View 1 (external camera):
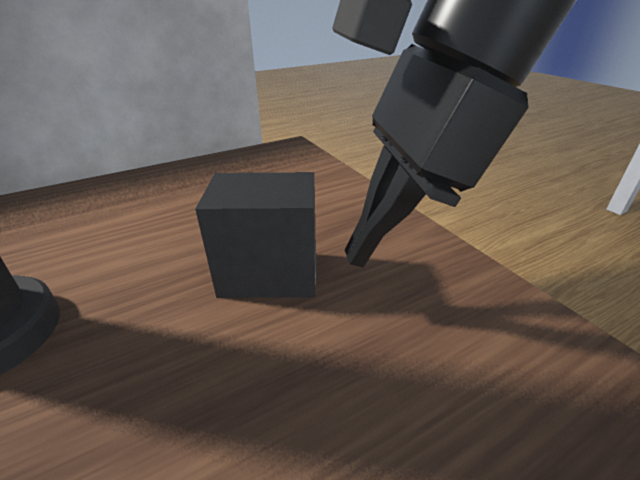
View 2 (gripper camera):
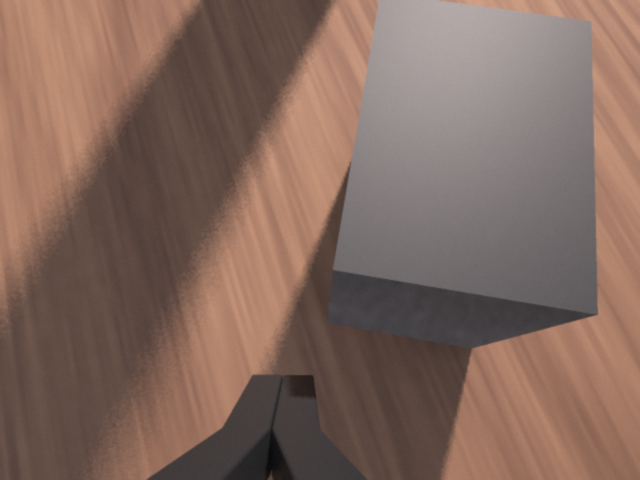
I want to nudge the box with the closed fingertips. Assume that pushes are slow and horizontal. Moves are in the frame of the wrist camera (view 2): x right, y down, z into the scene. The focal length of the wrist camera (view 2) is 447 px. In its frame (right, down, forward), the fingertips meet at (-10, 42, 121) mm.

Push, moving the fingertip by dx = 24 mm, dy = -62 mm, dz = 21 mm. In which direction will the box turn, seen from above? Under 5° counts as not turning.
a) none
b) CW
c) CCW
b

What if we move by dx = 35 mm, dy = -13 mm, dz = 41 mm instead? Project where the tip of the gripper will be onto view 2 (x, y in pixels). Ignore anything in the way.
(387, 318)

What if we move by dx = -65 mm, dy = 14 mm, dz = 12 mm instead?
(69, 428)

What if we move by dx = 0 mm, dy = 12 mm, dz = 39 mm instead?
(291, 391)

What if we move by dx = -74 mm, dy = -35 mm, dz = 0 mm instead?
(11, 264)

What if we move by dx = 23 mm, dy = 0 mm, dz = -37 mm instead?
(386, 461)
